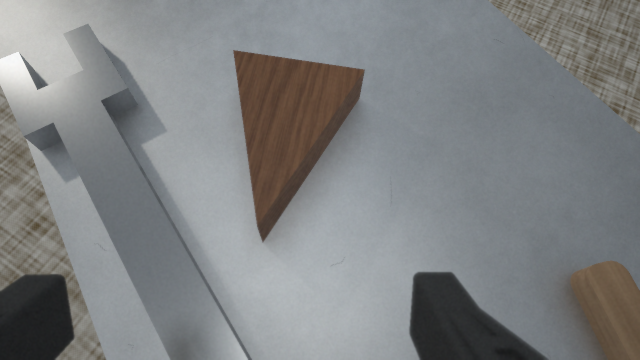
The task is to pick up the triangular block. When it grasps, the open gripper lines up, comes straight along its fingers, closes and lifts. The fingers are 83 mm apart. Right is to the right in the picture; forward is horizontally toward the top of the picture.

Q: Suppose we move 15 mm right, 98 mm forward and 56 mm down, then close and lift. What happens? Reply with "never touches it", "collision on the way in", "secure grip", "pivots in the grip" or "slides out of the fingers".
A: secure grip
